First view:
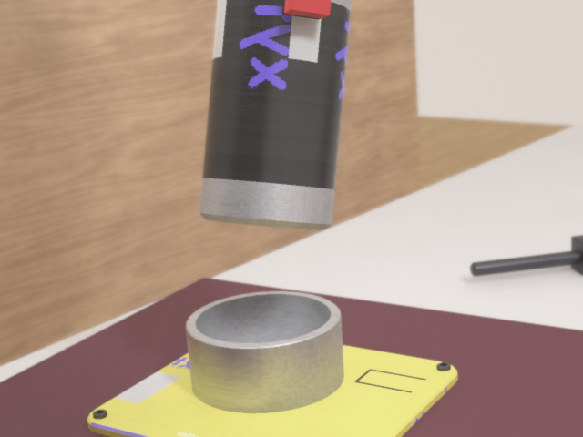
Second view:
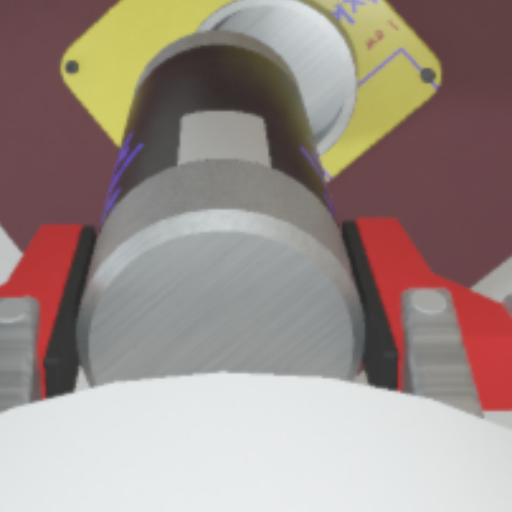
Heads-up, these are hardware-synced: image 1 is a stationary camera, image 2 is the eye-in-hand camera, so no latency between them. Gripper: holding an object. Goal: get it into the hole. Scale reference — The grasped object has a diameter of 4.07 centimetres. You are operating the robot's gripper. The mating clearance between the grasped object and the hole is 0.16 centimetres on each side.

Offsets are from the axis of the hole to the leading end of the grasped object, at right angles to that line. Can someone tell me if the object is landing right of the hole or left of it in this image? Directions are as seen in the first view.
It's landing right of it.
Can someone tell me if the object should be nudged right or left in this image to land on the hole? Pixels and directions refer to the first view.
It should be nudged left.
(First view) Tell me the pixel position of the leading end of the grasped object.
(264, 224)
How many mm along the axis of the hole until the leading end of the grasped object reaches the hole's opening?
32.8 mm
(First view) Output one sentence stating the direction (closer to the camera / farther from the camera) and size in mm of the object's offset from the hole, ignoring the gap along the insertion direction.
The object is 7.2 mm closer to the camera.
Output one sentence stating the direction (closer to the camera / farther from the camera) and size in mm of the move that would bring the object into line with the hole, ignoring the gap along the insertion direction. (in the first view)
Move it 7.2 mm farther from the camera.
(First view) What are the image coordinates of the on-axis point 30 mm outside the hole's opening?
(255, 227)
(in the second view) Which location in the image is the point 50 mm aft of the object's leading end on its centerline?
(219, 218)
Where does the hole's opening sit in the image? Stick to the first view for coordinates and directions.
(263, 317)
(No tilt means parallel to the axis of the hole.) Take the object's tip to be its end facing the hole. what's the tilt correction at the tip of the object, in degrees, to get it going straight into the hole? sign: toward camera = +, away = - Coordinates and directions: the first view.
-14°
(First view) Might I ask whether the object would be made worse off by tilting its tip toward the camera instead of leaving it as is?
Yes
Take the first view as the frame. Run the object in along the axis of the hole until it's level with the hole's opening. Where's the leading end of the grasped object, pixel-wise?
(272, 324)
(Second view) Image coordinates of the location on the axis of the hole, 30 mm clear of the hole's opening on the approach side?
(250, 102)
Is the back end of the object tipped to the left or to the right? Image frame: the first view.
right
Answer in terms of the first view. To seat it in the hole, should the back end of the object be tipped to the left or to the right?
left
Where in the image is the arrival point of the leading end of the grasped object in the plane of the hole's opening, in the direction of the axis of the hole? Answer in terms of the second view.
(239, 86)
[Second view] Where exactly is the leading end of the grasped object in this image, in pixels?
(217, 107)
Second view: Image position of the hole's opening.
(266, 83)
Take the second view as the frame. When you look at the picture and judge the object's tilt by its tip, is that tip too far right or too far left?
The tip is too far left.
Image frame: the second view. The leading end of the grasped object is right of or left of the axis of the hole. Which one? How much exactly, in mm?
Left, 7.7 mm
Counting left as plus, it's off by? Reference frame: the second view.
7.7 mm
